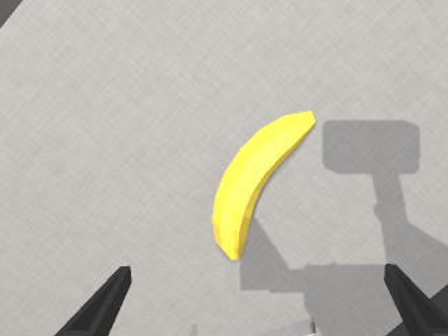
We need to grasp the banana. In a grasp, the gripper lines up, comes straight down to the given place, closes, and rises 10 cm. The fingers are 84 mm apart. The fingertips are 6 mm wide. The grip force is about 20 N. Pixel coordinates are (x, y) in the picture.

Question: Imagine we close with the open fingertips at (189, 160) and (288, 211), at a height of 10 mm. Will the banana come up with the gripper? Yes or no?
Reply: Yes
